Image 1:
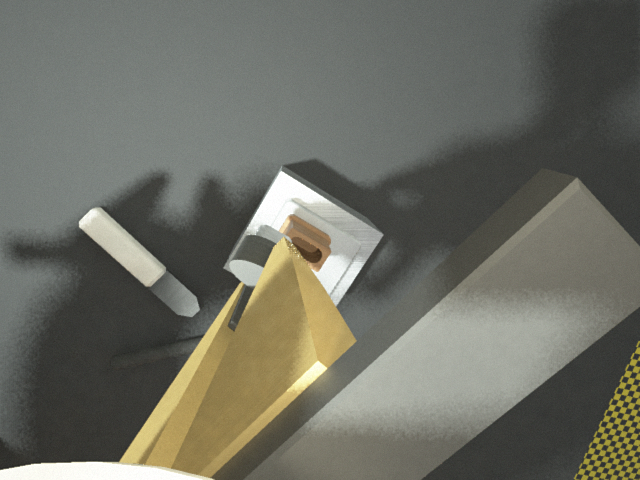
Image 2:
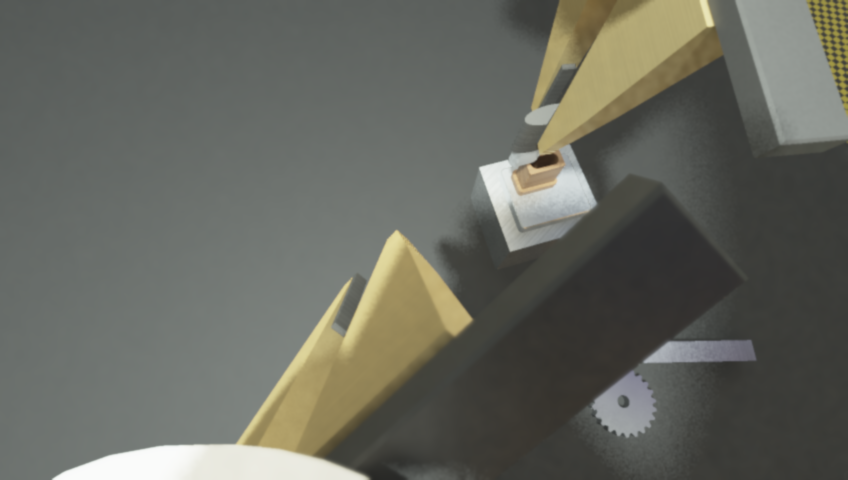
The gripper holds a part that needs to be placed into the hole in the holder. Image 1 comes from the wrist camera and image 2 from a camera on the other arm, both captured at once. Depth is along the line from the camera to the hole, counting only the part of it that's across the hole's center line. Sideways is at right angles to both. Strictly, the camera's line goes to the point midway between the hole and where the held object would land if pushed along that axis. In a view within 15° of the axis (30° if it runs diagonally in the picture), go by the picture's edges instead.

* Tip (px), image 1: [274, 237]
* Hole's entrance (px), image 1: [305, 250]
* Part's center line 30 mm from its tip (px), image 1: [266, 260]
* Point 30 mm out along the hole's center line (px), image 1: [308, 269]
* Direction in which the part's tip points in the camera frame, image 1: [0.00, -0.30, 0.95]
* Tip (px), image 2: [522, 159]
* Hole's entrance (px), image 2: [544, 160]
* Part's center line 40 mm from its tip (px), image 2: [543, 123]
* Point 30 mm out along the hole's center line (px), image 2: [561, 131]
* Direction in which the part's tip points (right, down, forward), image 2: [0.00, 0.21, 0.98]
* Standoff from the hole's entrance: 9.2 mm
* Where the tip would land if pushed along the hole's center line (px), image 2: [518, 167]
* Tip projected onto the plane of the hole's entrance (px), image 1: [275, 232]
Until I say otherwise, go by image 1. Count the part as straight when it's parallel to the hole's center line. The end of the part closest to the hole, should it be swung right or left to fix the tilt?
It should be swung left.
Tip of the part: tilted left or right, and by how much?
Right by 4°
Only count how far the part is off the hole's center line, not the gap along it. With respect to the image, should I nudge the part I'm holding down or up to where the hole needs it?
down
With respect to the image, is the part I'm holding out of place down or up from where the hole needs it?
up
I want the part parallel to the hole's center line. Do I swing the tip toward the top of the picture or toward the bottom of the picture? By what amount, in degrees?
Down, 4 degrees
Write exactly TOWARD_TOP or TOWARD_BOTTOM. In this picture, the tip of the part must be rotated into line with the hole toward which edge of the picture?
TOWARD_BOTTOM
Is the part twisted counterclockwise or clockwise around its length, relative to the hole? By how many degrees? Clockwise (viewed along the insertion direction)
0 degrees
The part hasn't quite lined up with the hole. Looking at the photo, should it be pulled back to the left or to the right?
It should be pulled back to the right.
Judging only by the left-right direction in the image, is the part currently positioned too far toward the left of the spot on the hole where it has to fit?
Yes
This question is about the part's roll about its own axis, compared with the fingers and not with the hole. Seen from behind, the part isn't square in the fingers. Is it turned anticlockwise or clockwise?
anticlockwise
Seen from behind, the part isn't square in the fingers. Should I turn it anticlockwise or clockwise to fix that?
clockwise
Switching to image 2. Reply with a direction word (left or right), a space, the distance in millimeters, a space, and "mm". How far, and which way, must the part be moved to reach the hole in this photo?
right 11.5 mm
